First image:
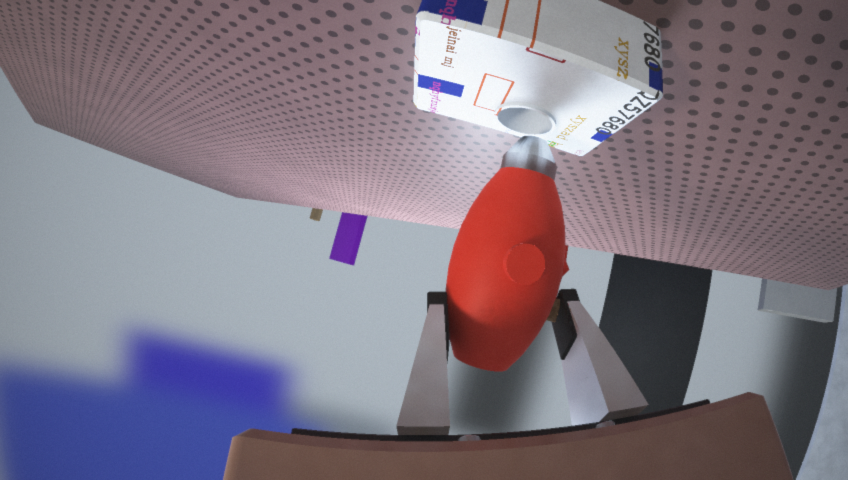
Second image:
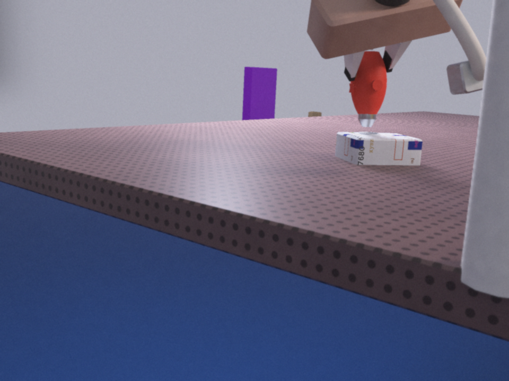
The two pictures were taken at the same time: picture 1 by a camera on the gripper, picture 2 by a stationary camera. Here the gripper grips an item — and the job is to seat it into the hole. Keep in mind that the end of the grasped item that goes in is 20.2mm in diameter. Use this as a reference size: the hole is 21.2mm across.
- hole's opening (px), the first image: (524, 121)
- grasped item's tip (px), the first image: (534, 140)
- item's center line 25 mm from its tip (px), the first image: (520, 205)
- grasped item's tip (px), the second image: (366, 126)
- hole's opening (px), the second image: (369, 132)
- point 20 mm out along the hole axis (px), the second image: (371, 115)
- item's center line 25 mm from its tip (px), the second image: (367, 104)
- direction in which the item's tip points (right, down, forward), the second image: [-0.02, 0.99, 0.13]
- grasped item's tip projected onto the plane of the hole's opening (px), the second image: (366, 132)
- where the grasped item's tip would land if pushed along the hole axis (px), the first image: (537, 124)

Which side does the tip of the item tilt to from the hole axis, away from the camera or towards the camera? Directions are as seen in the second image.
towards

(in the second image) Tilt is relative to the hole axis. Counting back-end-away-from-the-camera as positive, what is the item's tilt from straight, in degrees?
4 degrees

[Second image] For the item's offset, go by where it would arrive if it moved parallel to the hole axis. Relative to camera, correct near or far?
Far

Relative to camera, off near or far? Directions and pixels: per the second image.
Near

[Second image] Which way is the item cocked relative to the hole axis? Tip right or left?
right

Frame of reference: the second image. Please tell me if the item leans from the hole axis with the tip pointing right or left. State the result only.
right
